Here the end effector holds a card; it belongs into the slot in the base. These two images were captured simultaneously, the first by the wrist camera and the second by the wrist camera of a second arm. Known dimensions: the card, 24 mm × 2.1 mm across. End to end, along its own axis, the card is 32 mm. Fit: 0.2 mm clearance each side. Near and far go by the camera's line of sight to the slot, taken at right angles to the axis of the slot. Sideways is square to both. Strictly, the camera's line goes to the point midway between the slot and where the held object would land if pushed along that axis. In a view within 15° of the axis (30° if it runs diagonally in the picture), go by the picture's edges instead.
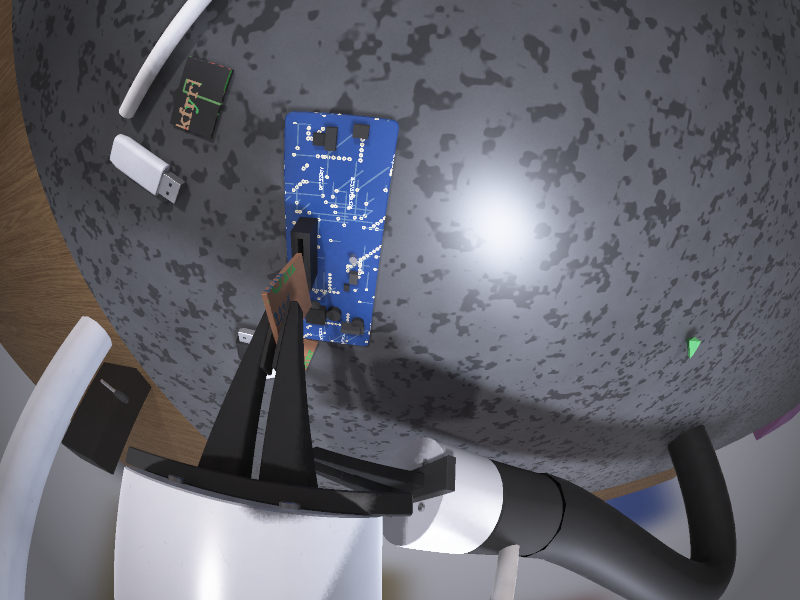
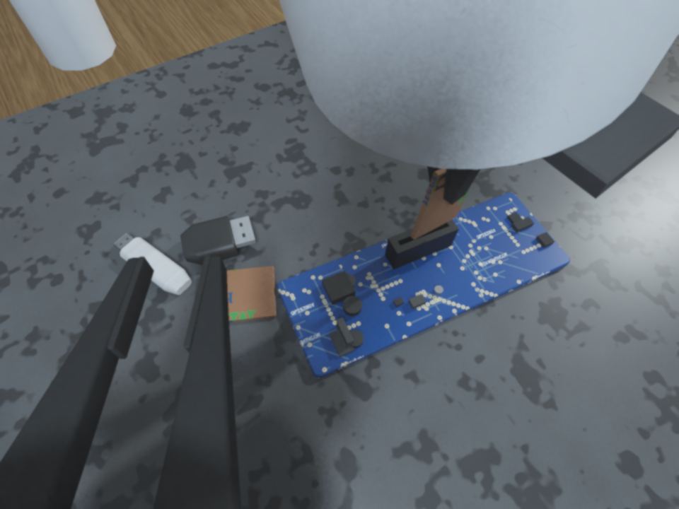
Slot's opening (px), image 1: [301, 262]
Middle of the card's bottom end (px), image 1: [304, 279]
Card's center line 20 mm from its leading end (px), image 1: [286, 306]
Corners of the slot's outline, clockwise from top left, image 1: [297, 238], [303, 239], [304, 285], [299, 284]
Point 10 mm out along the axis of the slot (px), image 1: [294, 276]
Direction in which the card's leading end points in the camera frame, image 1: [0.07, -0.52, 0.85]
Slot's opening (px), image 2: [423, 233]
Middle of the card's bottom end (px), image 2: [433, 226]
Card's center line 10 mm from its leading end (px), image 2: [441, 208]
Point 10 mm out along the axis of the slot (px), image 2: [428, 219]
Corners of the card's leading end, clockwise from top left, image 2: [410, 236], [452, 214], [456, 217], [413, 239]
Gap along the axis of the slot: 10.9 mm
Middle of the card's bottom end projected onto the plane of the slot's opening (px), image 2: [428, 241]
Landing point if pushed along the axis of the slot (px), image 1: [310, 264]
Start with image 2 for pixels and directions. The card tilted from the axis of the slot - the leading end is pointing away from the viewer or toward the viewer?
Toward
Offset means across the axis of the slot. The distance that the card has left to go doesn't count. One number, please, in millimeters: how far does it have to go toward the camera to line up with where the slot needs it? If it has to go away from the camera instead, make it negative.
-3.2 mm
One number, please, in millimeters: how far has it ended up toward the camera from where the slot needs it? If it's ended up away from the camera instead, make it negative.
+3.2 mm
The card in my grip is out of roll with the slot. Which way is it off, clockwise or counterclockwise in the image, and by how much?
Counterclockwise, by 11°.
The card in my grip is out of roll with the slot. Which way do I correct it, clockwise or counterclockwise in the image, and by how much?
Clockwise, by 11°.
